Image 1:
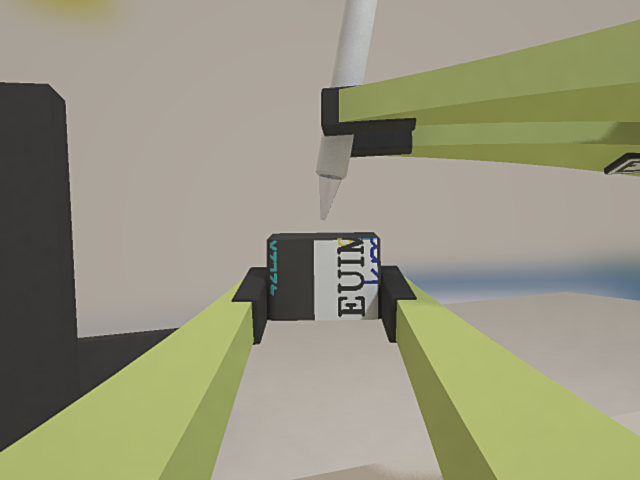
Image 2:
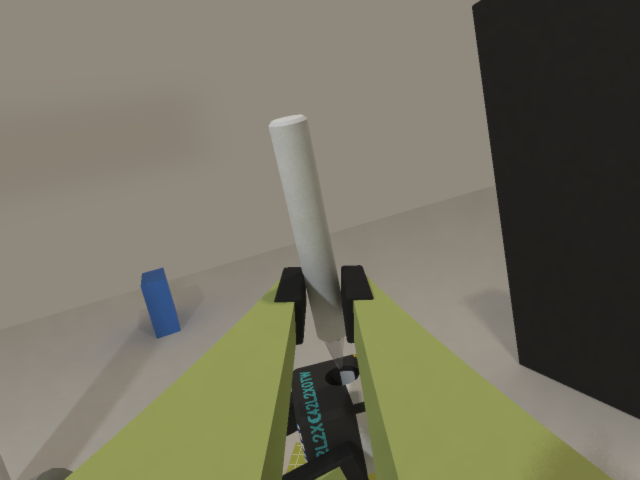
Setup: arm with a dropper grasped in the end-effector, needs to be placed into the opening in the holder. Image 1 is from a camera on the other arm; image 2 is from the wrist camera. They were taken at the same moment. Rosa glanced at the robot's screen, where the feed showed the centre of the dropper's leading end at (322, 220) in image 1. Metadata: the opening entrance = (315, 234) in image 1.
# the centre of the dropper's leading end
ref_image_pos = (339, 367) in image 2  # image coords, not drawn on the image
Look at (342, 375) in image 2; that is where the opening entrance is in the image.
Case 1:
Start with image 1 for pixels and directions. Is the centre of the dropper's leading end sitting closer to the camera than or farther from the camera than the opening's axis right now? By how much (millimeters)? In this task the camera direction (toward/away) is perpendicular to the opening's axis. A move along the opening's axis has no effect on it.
Closer, 0.5 mm
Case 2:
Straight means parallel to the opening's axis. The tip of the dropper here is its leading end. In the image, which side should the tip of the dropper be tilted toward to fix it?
Right
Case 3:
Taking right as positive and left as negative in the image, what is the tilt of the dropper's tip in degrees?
-11°
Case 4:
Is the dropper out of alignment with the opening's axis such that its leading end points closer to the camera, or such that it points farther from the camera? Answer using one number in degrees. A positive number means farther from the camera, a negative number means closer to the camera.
1
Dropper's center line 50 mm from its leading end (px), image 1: (346, 85)
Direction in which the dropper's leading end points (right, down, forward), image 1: [-0.17, 0.99, 0.00]
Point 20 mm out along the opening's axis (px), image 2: (332, 329)
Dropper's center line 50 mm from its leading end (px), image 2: (315, 252)
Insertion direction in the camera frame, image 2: [0.19, 0.95, 0.23]
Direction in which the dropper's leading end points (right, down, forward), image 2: [0.18, 0.89, 0.41]
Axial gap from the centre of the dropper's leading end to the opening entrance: 5.4 mm
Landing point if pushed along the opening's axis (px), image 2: (342, 379)
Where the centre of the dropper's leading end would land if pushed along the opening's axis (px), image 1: (323, 234)
